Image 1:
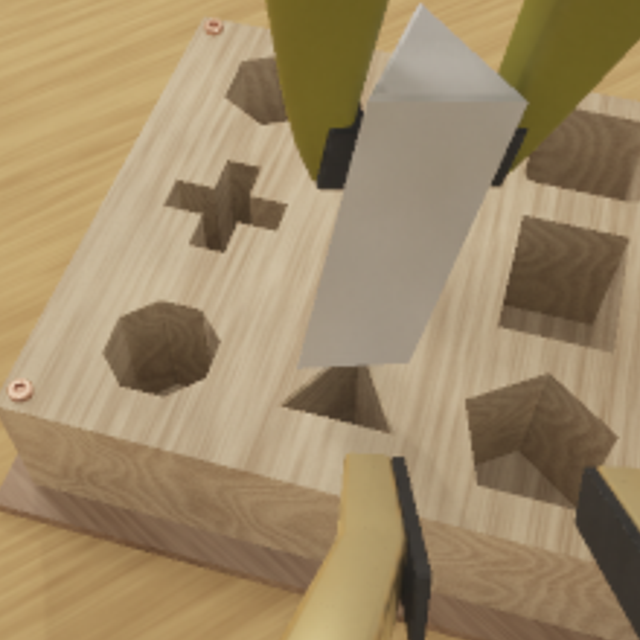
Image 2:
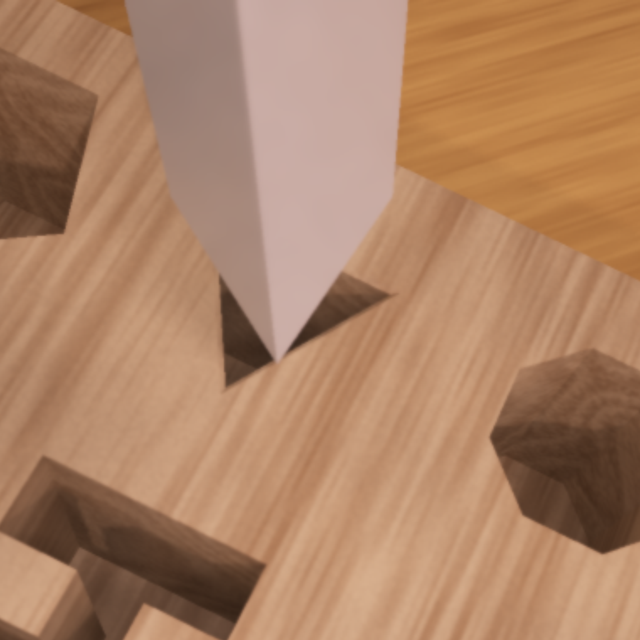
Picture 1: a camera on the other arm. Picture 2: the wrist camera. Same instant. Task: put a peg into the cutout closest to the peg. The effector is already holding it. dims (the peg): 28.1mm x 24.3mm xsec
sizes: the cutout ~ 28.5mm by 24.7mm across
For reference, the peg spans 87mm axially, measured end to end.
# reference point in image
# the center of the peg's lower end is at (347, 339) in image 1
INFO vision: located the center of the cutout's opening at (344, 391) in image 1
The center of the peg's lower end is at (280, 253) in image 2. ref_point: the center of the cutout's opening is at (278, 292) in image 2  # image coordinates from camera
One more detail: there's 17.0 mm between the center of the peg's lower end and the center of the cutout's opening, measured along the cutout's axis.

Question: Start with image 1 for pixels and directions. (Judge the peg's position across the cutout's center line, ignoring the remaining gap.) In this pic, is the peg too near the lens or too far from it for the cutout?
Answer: Too far

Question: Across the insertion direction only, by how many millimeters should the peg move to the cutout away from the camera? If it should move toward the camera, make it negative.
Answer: -4.7 mm

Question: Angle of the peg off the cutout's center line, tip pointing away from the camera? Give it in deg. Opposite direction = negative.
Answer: 2

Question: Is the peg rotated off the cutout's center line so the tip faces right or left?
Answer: Left

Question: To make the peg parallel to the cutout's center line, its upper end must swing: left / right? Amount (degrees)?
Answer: Left, 8°

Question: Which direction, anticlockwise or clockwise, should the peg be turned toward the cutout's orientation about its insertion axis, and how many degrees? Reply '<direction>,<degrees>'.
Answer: clockwise,25

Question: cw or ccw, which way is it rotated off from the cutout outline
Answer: ccw
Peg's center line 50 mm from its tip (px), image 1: (392, 206)
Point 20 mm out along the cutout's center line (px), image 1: (347, 348)
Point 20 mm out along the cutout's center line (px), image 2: (291, 208)
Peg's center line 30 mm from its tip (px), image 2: (264, 62)
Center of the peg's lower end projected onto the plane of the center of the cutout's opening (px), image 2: (270, 321)
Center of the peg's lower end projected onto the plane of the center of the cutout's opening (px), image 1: (345, 376)
